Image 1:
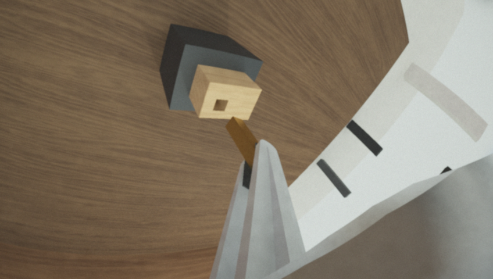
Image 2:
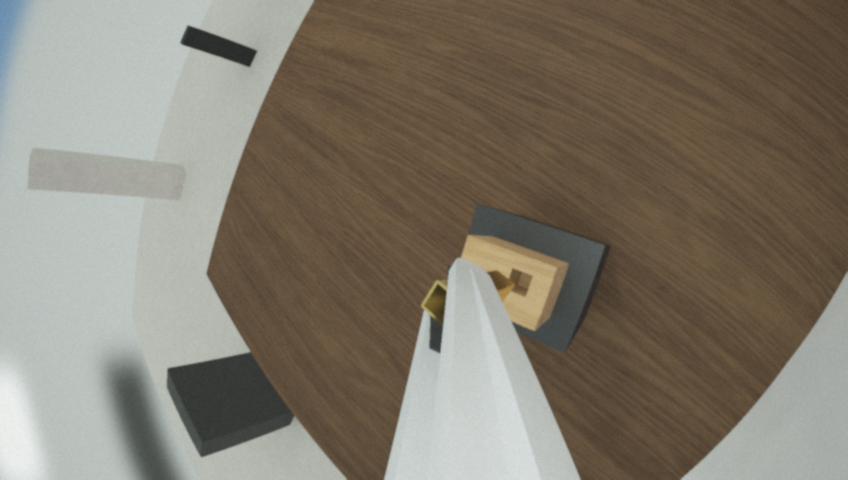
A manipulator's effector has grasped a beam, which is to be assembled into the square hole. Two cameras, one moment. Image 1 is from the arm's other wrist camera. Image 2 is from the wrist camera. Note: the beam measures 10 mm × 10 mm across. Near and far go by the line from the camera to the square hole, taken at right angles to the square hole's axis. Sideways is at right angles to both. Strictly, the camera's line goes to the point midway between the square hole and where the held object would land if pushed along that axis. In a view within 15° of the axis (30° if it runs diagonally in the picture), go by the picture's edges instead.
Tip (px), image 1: (233, 123)
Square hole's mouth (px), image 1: (220, 105)
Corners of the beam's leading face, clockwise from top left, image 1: (232, 116), (242, 119), (235, 130), (224, 127)
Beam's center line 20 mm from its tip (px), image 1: (246, 141)
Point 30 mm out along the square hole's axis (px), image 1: (235, 129)
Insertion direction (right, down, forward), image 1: [-0.44, -0.65, 0.62]
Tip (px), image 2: (498, 286)
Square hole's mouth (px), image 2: (518, 282)
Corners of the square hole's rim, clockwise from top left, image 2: (512, 267), (533, 275), (525, 297), (505, 289)
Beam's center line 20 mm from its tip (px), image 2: (479, 292)
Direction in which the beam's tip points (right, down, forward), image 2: [0.53, 0.01, 0.85]
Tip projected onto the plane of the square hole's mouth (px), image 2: (516, 281)
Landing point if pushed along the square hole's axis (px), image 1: (222, 105)

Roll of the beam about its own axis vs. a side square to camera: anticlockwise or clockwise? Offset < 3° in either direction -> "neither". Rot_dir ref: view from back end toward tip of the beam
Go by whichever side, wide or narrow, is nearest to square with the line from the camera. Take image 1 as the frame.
Anticlockwise

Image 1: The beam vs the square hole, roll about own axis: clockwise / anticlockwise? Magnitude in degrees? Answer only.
15.9° clockwise

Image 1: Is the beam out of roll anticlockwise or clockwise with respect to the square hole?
Clockwise

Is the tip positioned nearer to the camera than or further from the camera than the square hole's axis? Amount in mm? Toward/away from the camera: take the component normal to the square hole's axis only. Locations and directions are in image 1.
1.1 mm further

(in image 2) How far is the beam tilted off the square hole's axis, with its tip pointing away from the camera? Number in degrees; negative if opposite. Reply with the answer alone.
0.0
